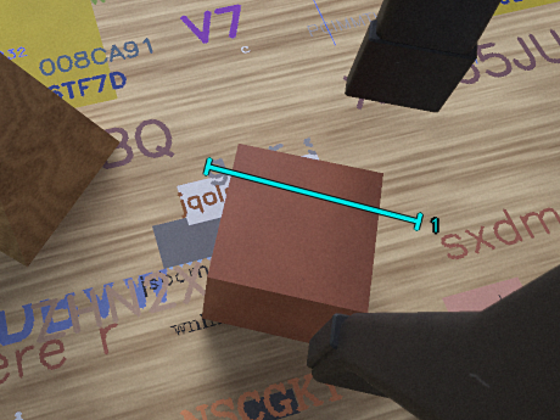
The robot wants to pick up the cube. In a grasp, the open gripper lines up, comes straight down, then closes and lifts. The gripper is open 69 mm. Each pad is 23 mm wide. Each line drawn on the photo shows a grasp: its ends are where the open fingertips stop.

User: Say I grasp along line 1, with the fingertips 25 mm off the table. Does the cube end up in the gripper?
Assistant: Yes
